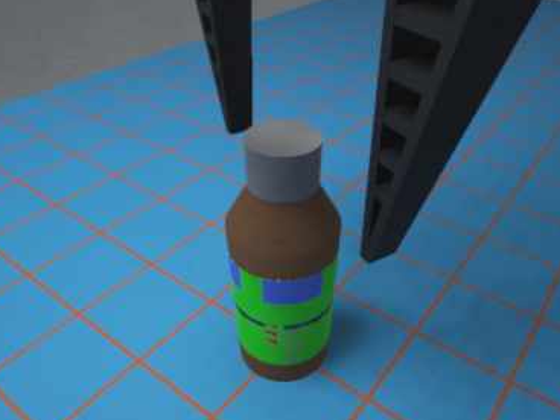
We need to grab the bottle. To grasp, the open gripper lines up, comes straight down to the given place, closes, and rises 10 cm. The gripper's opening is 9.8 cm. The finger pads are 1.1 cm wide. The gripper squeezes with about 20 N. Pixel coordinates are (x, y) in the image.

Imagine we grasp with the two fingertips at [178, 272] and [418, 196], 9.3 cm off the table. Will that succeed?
No.
